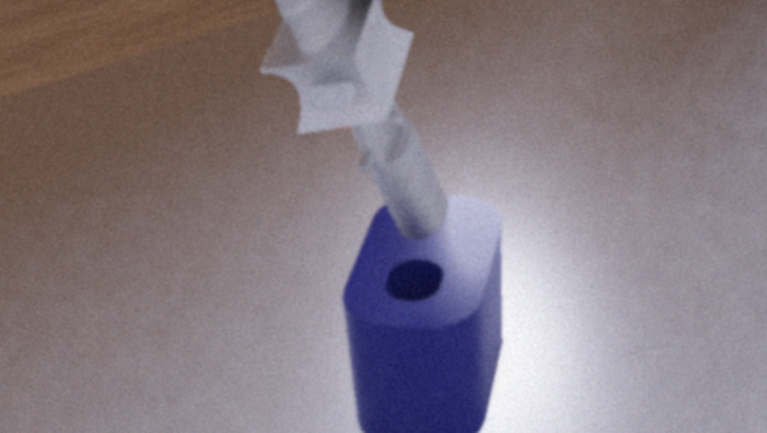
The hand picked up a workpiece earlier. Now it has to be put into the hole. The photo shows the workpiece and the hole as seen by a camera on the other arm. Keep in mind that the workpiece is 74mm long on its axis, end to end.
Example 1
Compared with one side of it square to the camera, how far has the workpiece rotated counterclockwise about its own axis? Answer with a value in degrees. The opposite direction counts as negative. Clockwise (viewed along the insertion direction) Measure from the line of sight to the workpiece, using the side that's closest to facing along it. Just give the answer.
-30
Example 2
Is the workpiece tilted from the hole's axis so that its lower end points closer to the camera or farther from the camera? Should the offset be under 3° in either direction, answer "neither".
Farther
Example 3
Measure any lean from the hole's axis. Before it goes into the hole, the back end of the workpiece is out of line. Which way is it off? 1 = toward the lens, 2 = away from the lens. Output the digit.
1
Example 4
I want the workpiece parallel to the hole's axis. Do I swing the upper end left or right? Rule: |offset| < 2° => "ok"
Right
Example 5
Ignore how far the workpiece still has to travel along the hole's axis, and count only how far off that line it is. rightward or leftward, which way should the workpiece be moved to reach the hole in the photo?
leftward
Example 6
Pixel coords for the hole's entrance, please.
[414, 279]
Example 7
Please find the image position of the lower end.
[425, 216]
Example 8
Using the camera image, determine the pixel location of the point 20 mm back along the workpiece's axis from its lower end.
[384, 136]
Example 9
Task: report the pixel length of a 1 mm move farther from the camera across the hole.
3.1
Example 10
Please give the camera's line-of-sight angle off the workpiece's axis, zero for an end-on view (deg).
50
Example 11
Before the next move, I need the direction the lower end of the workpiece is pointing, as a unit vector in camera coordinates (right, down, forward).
[0.29, 0.61, 0.74]
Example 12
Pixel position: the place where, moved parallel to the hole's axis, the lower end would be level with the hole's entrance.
[428, 272]
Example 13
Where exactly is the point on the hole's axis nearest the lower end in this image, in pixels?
[410, 224]
